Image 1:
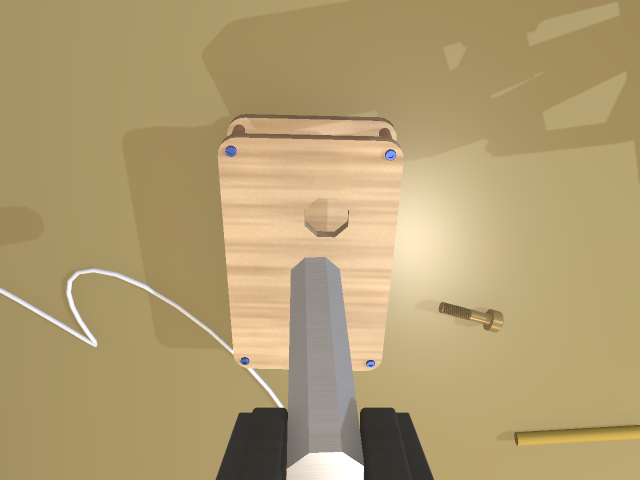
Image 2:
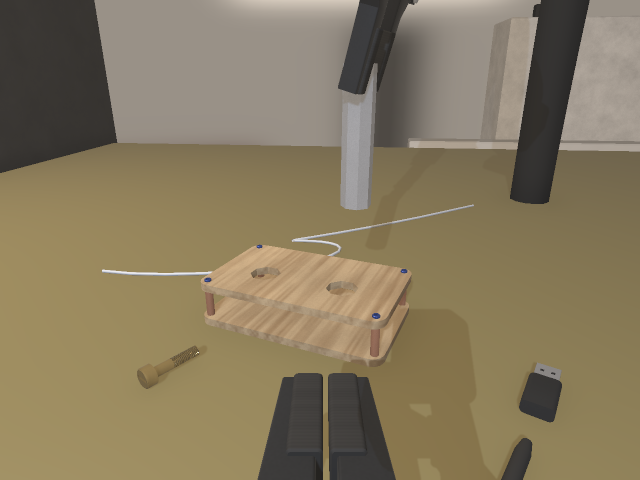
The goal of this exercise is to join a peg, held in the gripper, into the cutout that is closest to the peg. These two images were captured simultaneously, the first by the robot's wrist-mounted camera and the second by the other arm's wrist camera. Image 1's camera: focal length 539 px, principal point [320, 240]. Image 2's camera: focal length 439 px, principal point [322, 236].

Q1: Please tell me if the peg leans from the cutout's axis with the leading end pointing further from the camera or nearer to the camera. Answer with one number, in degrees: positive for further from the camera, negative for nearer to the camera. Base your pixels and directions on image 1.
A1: +1

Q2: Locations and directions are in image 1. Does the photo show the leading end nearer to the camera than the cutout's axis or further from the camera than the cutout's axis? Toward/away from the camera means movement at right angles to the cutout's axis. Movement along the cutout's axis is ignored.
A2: Nearer

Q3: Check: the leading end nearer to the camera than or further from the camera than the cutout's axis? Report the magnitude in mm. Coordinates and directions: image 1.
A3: 6 mm nearer

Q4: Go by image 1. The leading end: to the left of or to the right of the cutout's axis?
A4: Left

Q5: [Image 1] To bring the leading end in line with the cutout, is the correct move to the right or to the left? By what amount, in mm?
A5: 4 mm right

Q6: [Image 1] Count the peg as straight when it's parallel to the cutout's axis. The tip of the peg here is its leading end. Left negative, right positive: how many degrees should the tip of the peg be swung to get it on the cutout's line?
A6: 2°

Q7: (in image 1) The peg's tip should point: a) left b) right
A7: b
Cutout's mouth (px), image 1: [326, 218]
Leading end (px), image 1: [315, 277]
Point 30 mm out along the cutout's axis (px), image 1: [326, 256]
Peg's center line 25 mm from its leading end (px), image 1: [317, 325]
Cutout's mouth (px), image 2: [342, 288]
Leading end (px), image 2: [355, 205]
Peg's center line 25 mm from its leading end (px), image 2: [357, 162]
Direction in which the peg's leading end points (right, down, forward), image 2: [0.00, 0.92, 0.39]
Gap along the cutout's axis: 52 mm
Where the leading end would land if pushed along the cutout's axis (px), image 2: [353, 287]
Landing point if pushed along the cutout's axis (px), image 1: [317, 205]

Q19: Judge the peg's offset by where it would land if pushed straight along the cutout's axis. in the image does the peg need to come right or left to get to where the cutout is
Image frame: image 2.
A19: left

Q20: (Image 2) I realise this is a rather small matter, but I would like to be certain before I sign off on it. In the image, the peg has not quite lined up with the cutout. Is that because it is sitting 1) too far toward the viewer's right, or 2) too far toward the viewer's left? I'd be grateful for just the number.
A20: 1
